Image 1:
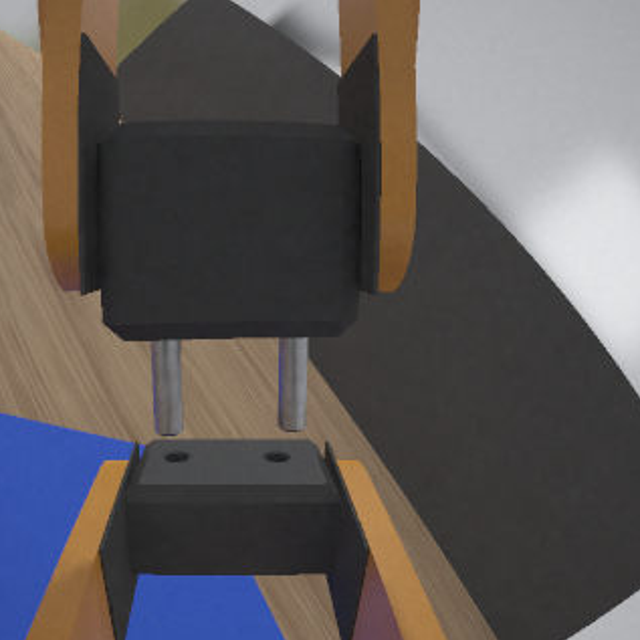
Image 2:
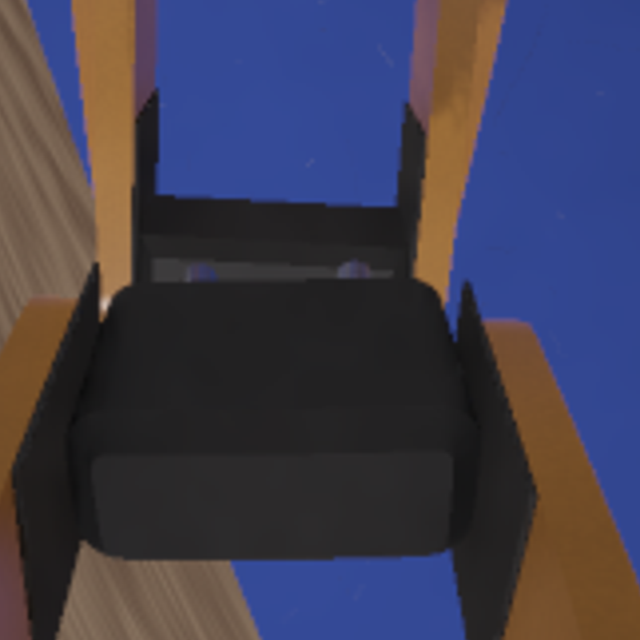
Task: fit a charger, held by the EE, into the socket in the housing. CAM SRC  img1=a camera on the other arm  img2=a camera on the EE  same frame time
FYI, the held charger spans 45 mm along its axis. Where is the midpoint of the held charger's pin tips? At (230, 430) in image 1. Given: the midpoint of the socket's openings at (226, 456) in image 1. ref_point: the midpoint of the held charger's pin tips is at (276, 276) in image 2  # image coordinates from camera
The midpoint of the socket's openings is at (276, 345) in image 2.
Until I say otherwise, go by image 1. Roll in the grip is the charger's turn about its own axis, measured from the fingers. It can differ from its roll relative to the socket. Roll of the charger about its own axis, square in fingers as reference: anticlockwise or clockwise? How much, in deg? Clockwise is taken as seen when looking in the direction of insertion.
Anticlockwise, 4°
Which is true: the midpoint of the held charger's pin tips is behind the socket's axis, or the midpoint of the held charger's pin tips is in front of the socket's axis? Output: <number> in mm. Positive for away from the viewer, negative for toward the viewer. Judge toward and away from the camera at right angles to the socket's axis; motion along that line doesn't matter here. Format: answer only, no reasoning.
-16.0
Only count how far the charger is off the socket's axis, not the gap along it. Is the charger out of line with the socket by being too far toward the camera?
Yes
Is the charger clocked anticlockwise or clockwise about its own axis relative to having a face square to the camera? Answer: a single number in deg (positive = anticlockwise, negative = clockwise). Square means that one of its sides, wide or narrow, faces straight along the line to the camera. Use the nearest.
+5
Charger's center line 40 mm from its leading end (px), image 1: (228, 163)
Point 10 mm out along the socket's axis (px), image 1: (226, 406)
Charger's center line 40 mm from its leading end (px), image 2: (273, 472)
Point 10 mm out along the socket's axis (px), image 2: (275, 383)
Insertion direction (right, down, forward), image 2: [0.02, -0.40, 0.92]
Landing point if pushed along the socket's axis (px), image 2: (278, 240)
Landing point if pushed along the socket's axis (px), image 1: (230, 494)
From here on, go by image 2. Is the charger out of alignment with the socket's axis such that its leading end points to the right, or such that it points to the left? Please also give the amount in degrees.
Left, 1°
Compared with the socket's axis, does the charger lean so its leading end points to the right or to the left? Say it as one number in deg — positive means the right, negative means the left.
-1
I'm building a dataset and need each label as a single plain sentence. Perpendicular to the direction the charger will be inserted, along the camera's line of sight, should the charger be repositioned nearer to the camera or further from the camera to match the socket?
It should be repositioned further from the camera.
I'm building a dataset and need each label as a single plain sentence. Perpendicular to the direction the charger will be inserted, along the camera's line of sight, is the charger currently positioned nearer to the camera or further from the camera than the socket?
It is positioned nearer to the camera.
